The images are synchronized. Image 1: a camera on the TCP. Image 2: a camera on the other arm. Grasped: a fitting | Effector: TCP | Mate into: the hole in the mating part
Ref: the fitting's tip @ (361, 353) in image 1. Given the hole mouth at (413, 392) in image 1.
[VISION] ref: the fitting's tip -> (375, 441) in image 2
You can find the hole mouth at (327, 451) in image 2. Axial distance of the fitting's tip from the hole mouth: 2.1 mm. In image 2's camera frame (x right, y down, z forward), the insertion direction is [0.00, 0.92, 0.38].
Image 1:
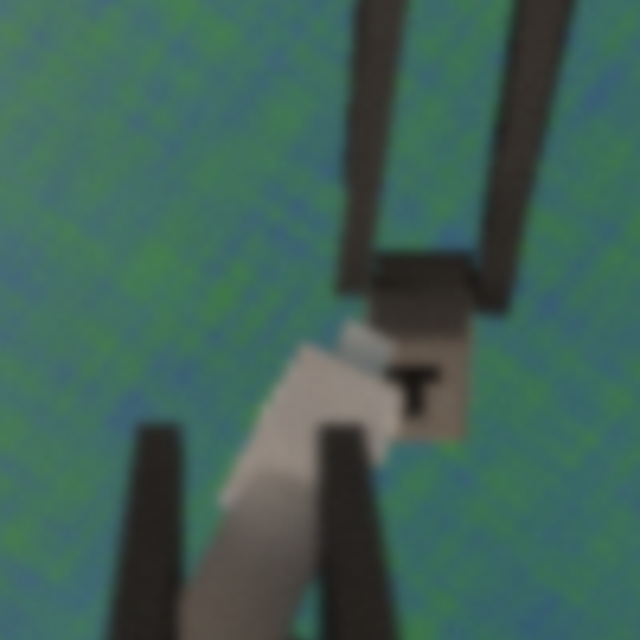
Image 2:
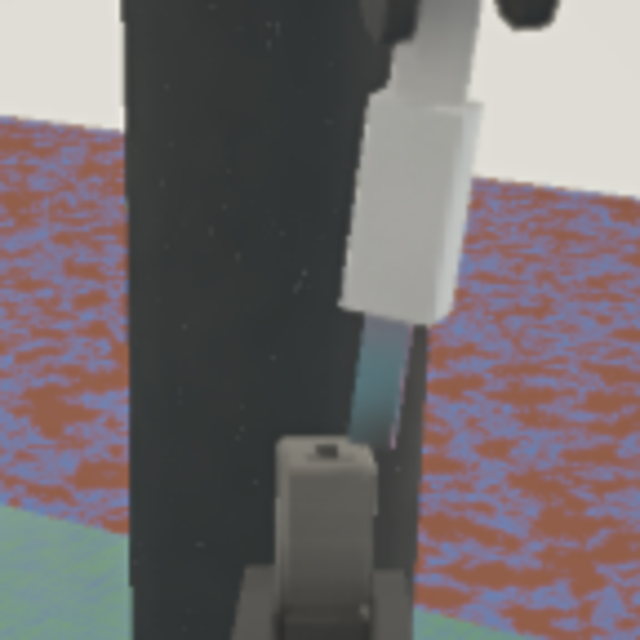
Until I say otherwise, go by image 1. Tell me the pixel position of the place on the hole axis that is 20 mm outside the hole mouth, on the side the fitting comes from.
(400, 495)

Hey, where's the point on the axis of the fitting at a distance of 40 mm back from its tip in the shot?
(255, 572)

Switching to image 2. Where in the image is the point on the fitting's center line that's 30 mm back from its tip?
(432, 65)

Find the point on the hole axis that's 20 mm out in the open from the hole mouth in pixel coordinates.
(337, 211)

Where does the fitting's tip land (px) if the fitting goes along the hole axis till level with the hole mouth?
(374, 466)

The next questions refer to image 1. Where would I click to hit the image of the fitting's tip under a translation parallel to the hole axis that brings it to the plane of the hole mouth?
(362, 343)

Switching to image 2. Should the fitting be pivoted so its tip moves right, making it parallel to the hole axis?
Yes

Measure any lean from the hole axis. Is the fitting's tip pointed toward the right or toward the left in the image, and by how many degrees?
Toward the left, 5°

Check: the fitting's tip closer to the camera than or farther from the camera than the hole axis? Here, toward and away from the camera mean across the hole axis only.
Closer

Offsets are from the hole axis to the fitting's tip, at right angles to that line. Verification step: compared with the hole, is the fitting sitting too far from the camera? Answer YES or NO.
NO

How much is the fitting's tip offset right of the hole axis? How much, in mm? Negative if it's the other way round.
4

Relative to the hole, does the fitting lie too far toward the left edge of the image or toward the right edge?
It lies too far toward the right edge.

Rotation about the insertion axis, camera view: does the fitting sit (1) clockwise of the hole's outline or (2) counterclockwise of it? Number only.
1

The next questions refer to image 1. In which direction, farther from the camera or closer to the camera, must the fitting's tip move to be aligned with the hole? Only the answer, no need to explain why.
Farther

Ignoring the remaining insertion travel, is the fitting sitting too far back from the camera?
No.
